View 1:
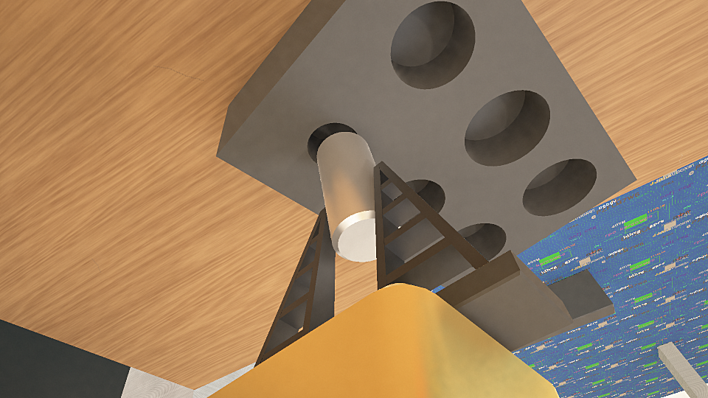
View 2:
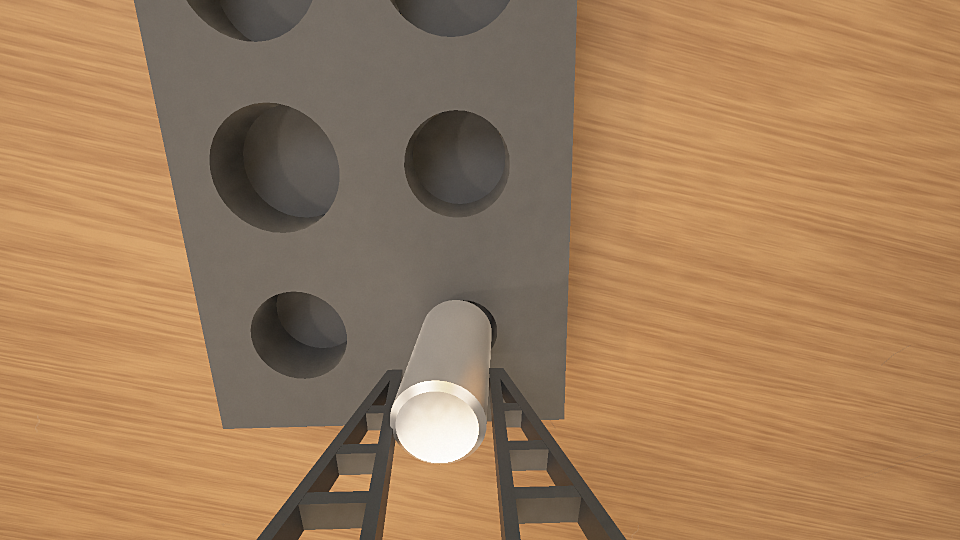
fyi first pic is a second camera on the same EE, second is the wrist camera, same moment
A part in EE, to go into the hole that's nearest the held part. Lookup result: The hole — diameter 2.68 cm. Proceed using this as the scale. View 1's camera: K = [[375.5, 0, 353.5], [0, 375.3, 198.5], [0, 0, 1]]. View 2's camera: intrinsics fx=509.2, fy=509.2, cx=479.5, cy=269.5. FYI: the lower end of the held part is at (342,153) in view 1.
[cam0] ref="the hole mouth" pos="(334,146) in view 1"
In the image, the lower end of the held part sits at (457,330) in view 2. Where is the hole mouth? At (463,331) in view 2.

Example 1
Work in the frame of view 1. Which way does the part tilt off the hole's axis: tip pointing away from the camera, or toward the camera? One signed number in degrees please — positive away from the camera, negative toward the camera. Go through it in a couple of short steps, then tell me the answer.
If it were straight, the part would be seen about 35° from end-on
It's seen about 33° from end-on
Its back end leans 35 - 33 = 2° toward the camera, so its tip points away from the camera
Answer: 2

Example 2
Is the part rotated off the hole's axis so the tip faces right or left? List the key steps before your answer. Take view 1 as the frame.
Tip at (342,153)
50 mm back along its center line: (361,220)
If it were straight, that would be at (356,224)
The difference has a component of 5.6 px right
At about 2.54 px/mm, that's 5.6 / 2.54 = 2.2 mm
Its back end leans asin(2.2 / 50) = 3° that way, so its tip points left
Answer: left

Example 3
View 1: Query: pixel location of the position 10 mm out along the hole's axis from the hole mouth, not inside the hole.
(335,157)

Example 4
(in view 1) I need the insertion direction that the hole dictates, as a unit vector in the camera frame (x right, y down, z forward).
[-0.13, -0.65, 0.75]

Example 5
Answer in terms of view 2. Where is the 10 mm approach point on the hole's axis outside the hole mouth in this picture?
(462,343)

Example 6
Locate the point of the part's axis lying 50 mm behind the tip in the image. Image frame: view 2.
(442,403)

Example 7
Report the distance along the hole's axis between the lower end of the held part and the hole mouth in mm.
5.6 mm

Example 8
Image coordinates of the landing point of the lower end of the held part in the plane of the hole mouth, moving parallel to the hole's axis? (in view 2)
(457,324)

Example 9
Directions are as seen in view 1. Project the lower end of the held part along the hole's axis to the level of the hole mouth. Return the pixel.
(341,147)
